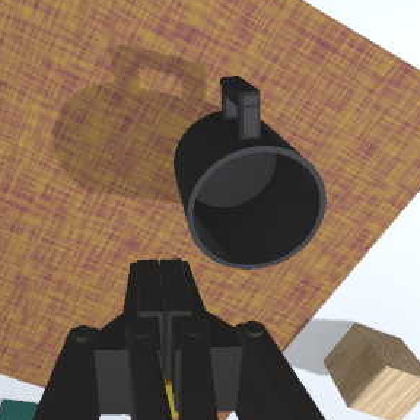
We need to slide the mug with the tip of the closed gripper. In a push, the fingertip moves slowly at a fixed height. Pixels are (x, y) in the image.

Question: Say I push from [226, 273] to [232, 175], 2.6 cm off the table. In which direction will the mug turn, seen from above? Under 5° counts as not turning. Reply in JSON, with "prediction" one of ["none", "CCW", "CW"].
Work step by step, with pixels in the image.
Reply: In the image, it goes mostly up.
The center of mass is at [236, 171]. Projected to the push's height, it's at [233, 166].
The push's line passes through the center of mass.
Pushing up, through the center of mass, slides it with almost no turn.
Answer: {"prediction": "none"}
